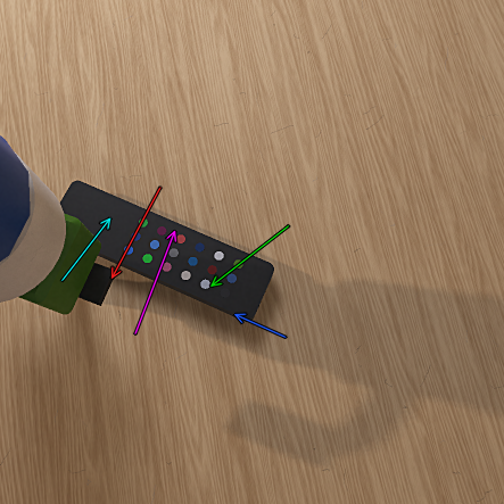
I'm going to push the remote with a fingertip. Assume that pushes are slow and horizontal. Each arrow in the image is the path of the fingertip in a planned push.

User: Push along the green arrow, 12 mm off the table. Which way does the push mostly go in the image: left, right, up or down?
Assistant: left

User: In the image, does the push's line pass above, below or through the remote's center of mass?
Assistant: Below it

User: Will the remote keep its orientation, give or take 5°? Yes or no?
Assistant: No
